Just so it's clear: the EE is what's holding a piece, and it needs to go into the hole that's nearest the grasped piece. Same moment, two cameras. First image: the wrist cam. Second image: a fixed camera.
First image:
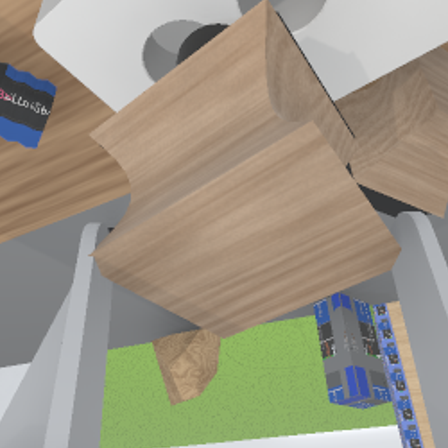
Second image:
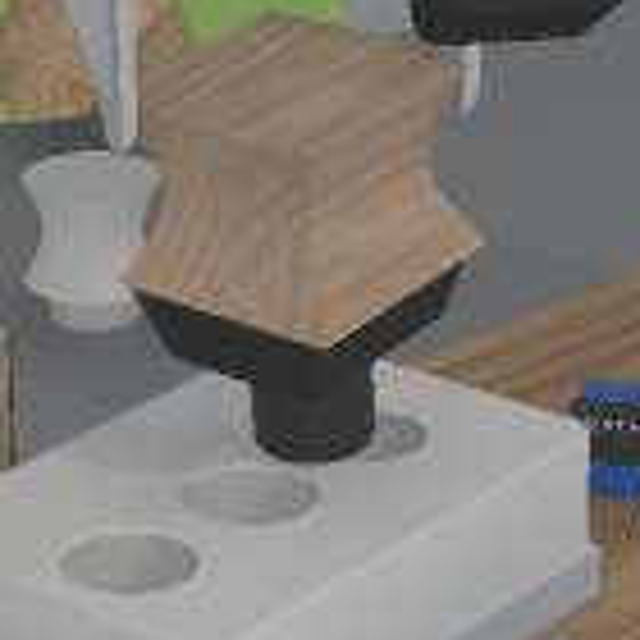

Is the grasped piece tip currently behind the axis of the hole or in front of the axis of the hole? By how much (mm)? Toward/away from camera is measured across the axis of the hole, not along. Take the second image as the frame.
4 mm in front

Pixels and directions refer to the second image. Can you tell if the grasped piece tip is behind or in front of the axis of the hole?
In front

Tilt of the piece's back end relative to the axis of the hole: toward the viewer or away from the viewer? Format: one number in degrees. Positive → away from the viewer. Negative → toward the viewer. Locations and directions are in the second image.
-5

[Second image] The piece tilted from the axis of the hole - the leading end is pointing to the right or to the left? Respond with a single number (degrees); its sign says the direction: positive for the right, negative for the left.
3

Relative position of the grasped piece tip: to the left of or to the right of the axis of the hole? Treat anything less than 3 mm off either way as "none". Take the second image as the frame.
Left

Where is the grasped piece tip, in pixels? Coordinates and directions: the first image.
(215, 60)

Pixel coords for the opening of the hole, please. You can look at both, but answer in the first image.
(184, 61)

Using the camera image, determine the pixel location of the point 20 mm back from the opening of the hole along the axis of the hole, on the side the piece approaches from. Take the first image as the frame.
(184, 101)

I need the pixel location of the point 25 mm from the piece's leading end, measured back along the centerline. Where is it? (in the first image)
(224, 107)

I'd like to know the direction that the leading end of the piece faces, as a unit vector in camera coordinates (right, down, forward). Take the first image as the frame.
[-0.11, -0.80, 0.59]

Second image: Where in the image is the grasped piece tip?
(315, 435)

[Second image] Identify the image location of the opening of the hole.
(361, 433)

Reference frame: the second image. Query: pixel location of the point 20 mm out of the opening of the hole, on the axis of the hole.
(360, 345)

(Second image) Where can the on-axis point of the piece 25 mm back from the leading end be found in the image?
(307, 329)

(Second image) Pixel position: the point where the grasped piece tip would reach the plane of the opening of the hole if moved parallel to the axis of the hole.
(315, 440)

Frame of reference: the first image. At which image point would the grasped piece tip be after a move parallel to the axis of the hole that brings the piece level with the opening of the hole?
(215, 58)
